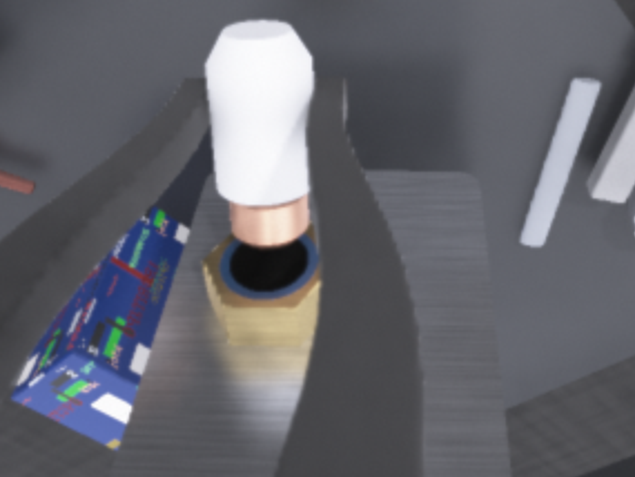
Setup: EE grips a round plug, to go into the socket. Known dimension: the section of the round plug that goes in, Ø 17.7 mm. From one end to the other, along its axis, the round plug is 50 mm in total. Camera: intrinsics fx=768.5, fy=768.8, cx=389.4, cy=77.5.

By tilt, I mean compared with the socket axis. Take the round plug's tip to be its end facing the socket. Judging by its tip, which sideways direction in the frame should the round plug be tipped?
Right
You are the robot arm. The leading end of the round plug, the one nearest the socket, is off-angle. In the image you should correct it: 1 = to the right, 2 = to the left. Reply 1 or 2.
1
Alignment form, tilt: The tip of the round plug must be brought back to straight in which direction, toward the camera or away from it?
The tip must be brought back 14° away from the camera.
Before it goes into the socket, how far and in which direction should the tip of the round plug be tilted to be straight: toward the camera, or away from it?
14° away from the camera
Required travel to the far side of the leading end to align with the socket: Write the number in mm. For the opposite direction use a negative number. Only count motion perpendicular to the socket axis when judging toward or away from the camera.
-6.7
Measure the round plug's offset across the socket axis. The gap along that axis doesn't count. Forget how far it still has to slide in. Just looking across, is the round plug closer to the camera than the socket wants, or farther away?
farther away
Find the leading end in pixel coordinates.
x=271, y=233
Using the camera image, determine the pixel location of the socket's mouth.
x=269, y=260
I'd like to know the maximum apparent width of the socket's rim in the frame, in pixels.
81
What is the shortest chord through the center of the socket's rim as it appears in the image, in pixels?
59
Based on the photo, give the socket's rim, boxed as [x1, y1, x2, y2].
[229, 232, 309, 292]
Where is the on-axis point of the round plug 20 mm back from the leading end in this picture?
x=265, y=156
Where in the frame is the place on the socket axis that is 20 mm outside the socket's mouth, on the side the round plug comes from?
x=261, y=196
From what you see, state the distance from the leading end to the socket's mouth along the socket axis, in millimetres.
1.7
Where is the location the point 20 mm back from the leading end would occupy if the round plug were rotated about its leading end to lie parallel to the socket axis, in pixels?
x=263, y=168
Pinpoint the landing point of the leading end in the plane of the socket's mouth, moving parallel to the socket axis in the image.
x=271, y=238
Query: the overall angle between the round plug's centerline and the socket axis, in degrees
14
